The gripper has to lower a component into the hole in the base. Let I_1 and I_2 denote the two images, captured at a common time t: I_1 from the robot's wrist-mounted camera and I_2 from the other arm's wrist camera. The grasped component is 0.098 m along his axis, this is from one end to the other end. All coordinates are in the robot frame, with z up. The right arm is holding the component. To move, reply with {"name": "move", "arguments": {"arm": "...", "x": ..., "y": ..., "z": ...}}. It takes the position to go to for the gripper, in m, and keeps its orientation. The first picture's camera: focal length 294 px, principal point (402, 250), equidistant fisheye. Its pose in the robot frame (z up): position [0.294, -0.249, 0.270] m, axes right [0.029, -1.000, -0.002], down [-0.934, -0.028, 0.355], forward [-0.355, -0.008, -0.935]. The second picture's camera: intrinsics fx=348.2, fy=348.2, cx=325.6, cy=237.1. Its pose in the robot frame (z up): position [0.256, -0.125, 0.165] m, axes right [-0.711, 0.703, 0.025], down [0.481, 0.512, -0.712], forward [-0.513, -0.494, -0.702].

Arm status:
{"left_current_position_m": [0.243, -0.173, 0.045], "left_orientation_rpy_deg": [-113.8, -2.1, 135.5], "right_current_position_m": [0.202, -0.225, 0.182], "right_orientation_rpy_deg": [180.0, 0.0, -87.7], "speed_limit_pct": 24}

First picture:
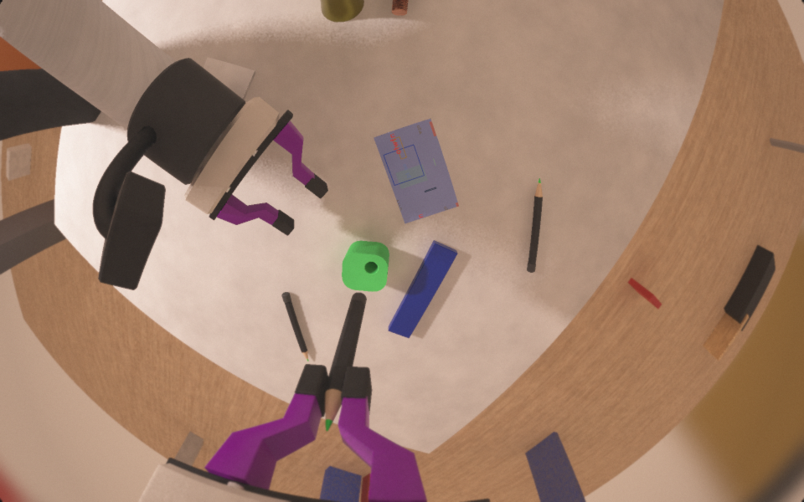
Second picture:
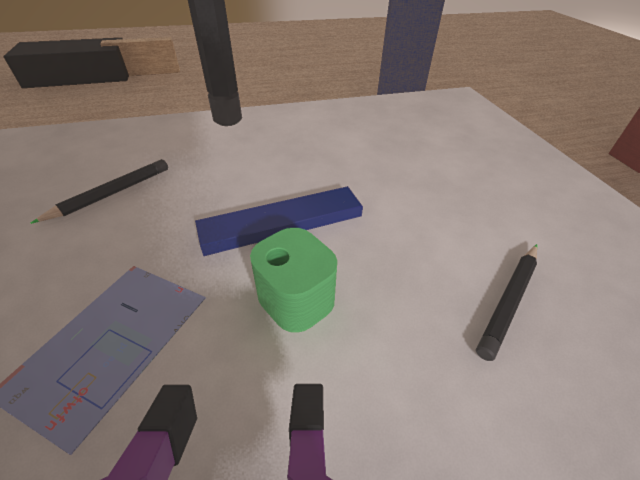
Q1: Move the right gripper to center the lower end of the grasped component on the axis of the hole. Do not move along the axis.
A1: {"name": "move", "arguments": {"arm": "right", "x": 0.188, "y": -0.225, "z": 0.182}}
